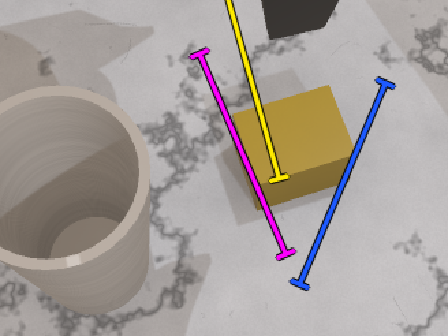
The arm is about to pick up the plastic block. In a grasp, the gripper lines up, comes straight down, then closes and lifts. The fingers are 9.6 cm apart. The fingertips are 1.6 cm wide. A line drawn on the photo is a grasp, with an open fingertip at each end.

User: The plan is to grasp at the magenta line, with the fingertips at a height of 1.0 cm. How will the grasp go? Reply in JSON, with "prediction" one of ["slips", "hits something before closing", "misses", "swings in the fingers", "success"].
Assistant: {"prediction": "success"}
